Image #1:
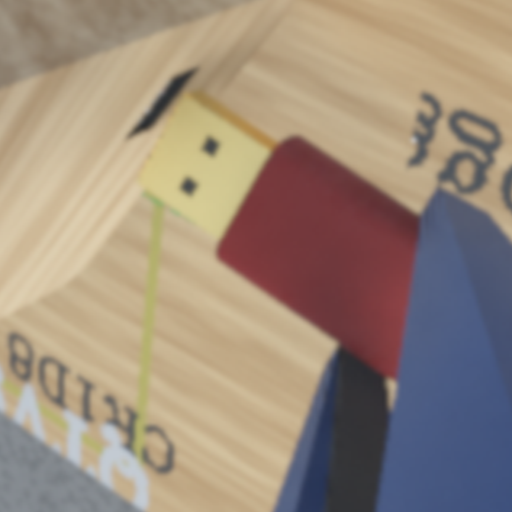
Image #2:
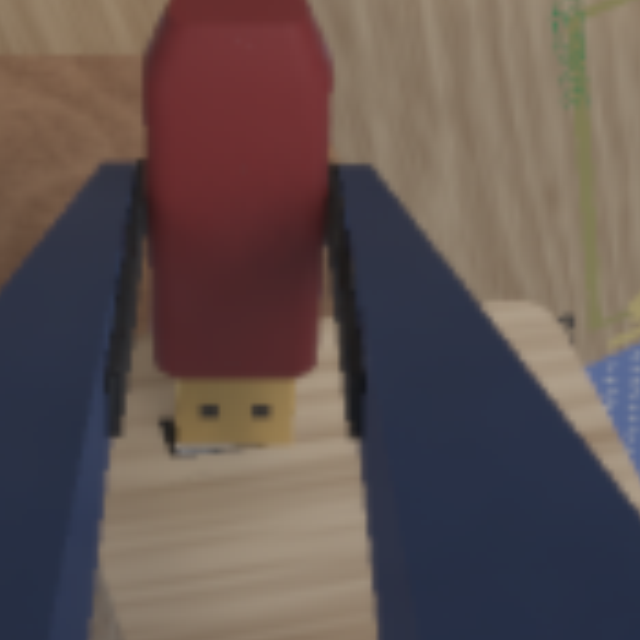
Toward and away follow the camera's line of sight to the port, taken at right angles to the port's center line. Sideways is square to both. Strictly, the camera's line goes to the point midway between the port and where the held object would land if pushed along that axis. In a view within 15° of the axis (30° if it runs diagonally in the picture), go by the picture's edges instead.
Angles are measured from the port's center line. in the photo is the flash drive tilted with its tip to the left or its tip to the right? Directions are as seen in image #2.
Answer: right
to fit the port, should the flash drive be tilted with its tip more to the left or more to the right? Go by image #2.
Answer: left
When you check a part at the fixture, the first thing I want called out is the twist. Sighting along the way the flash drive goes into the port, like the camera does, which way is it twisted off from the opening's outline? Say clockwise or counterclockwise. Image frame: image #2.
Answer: clockwise
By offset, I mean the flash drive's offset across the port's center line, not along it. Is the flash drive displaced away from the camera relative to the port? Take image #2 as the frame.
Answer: No
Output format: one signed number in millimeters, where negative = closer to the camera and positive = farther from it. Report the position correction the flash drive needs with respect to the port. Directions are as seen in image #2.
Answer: 1.7
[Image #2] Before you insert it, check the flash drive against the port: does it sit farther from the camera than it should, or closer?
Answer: Closer
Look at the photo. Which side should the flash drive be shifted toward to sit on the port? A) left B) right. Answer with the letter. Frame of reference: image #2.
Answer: A
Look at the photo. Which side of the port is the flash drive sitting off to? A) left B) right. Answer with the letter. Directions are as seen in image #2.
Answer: B
